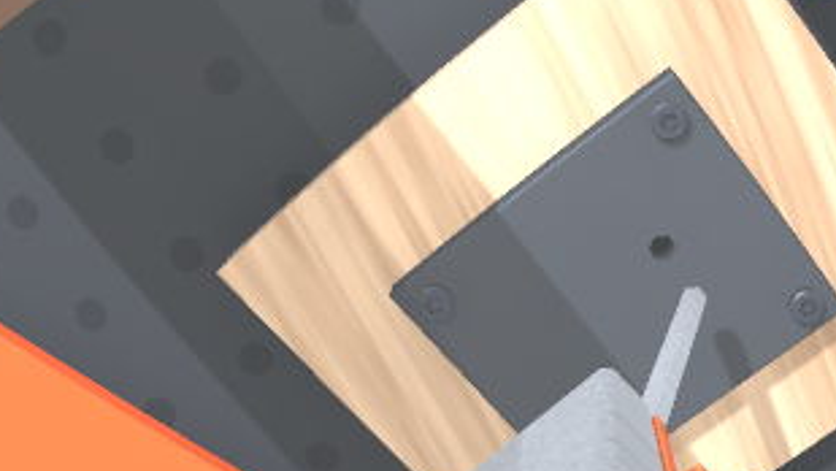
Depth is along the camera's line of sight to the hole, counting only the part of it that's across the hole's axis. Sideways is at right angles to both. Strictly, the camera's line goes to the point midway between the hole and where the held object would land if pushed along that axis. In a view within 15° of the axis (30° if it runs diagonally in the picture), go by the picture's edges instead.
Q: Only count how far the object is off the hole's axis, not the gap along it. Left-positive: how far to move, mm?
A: 1 mm

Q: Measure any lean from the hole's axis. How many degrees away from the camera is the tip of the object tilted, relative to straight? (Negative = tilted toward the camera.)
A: 8°

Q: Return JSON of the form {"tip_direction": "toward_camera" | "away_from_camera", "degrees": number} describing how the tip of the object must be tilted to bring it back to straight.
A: {"tip_direction": "toward_camera", "degrees": 8}

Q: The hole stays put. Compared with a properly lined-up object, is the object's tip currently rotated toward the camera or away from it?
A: The tip is rotated 8° away from the camera.

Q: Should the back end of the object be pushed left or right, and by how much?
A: Right, 13°

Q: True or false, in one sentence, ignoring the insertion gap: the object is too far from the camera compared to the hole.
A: True, it is too far from the camera.
